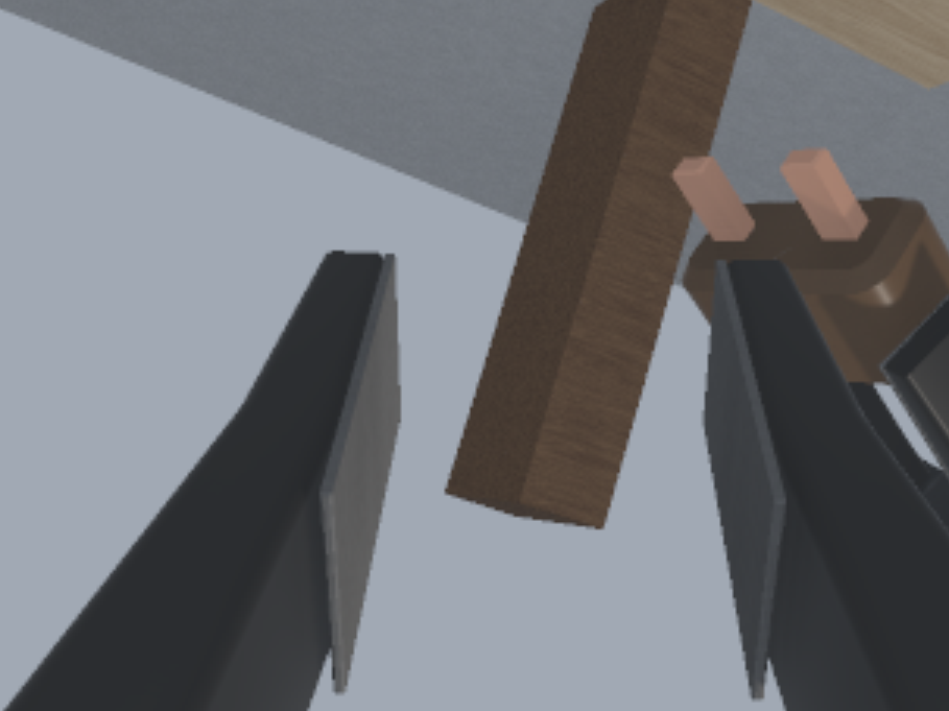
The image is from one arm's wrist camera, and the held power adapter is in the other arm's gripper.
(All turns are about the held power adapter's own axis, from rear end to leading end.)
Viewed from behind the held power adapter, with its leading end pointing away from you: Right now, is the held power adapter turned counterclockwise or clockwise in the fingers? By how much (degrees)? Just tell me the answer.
19° clockwise
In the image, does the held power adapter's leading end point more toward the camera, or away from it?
toward
